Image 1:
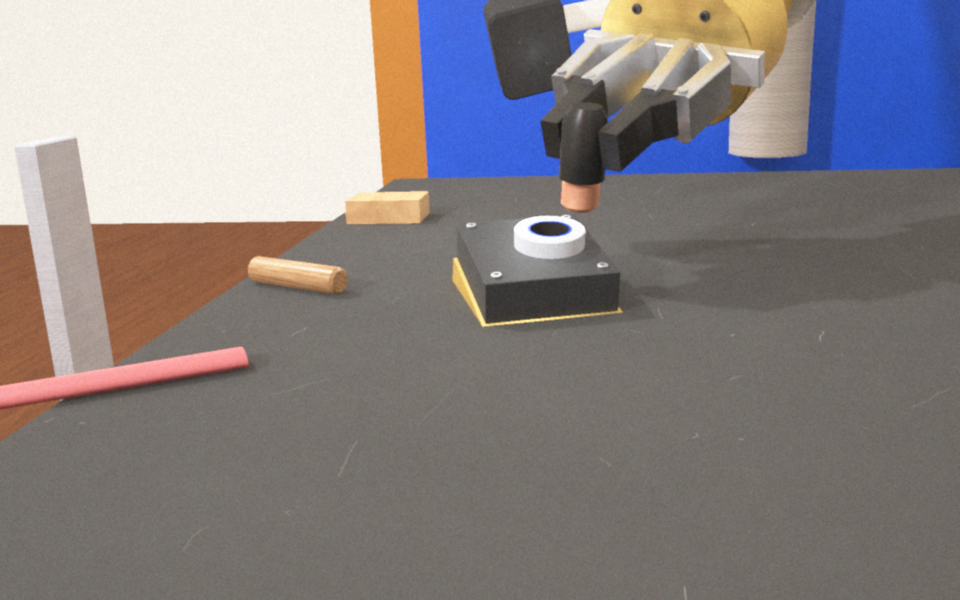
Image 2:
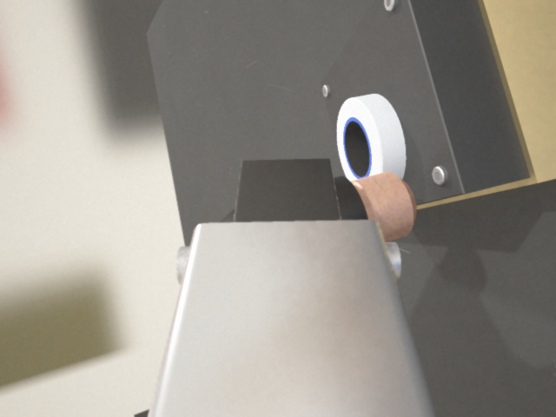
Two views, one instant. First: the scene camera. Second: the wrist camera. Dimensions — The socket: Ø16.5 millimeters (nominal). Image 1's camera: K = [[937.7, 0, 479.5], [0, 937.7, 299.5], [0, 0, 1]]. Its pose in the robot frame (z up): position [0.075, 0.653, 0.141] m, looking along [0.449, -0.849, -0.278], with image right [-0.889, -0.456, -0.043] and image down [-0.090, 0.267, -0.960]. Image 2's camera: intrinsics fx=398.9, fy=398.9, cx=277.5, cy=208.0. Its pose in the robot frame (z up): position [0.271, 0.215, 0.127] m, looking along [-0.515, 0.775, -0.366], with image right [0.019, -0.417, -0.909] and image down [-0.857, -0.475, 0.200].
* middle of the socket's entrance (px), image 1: [549, 228]
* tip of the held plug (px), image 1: [579, 208]
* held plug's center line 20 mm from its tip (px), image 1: [582, 164]
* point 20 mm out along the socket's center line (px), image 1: [551, 182]
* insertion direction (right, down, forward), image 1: [0.01, 0.90, 0.44]
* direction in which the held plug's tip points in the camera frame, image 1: [-0.02, 0.90, 0.43]
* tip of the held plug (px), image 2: [402, 201]
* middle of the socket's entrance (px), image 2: [356, 149]
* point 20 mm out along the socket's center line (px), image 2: [291, 163]
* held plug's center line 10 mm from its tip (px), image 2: [365, 212]
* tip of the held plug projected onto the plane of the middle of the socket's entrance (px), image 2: [404, 201]
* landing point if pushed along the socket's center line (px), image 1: [579, 209]
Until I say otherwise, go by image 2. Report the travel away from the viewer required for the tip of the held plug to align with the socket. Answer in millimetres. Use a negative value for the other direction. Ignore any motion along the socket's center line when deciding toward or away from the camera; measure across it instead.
20.7
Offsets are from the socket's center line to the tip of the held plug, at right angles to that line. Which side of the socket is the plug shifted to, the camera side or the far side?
The camera side, 20.7 mm.
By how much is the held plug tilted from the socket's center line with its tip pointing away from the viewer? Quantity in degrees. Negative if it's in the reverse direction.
0.4
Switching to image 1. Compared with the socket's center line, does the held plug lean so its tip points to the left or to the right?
left
